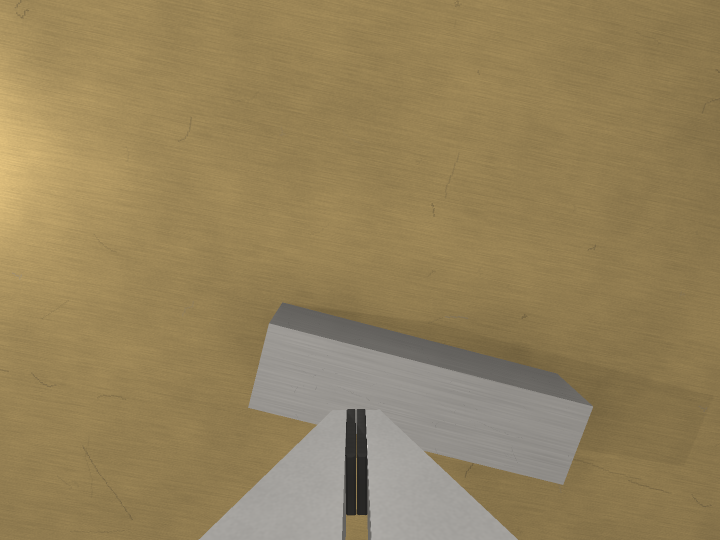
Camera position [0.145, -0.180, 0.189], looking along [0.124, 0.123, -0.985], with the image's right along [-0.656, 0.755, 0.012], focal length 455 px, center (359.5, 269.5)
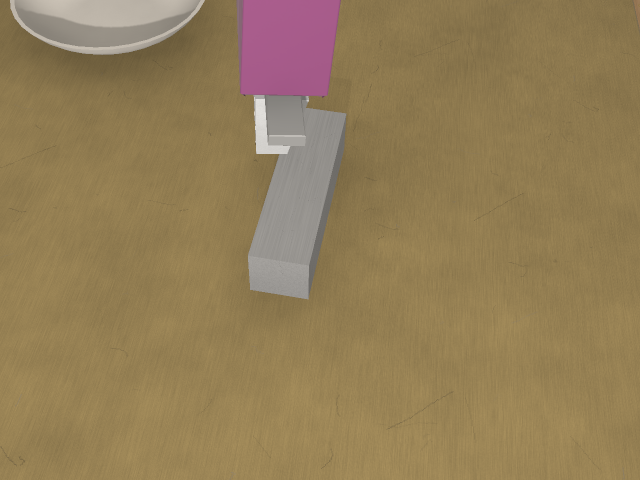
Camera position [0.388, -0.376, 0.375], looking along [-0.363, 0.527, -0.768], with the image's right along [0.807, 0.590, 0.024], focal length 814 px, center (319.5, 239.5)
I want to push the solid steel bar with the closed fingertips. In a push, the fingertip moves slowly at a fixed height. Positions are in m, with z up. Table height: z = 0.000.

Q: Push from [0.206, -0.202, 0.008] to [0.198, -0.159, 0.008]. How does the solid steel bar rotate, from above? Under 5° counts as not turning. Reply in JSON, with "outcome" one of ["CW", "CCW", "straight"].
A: {"outcome": "straight"}
